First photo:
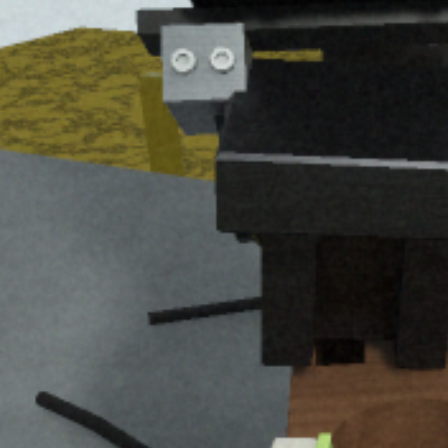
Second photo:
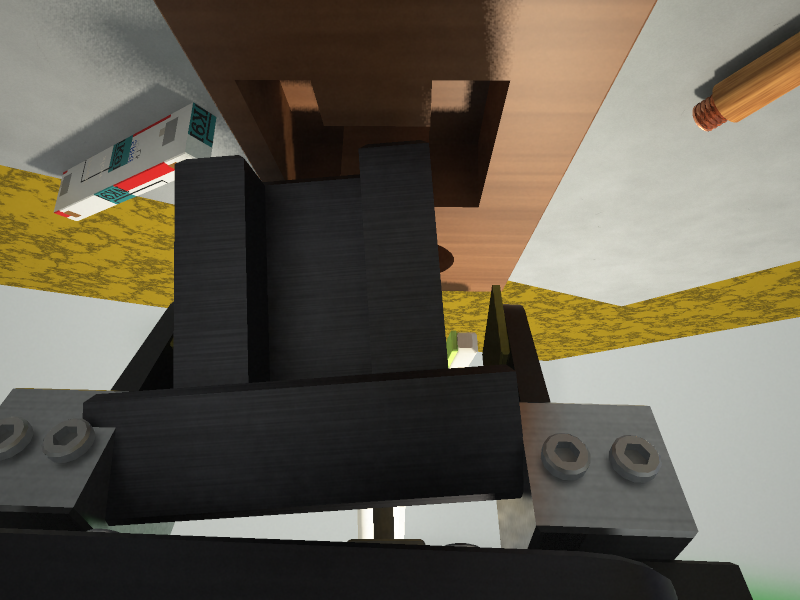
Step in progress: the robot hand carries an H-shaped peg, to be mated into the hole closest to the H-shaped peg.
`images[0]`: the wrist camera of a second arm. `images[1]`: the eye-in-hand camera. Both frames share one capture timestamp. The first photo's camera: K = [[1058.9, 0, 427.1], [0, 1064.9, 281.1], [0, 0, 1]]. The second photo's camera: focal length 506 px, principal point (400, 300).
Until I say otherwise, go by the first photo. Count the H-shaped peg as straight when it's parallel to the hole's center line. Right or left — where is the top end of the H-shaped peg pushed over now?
It is pushed over to the right.
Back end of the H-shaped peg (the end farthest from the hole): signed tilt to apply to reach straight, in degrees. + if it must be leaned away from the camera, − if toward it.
6.3°
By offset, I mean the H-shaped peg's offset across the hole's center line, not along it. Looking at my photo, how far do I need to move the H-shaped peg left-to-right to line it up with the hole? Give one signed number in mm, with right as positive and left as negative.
+11 mm
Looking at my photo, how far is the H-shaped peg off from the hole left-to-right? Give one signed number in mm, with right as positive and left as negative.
-11 mm
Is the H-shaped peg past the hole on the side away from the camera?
No
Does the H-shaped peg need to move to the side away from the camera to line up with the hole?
Yes
